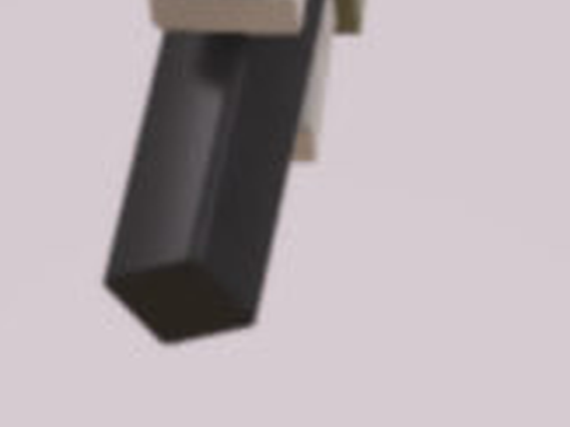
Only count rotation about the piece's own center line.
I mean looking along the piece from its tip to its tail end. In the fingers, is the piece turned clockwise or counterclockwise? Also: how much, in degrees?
27.7° counterclockwise
